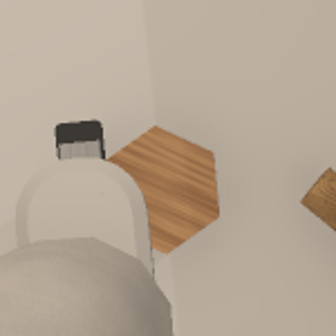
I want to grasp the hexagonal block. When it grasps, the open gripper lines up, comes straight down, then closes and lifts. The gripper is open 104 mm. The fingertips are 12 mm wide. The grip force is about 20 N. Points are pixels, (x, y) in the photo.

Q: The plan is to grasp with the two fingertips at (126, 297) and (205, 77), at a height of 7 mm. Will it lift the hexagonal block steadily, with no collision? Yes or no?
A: Yes
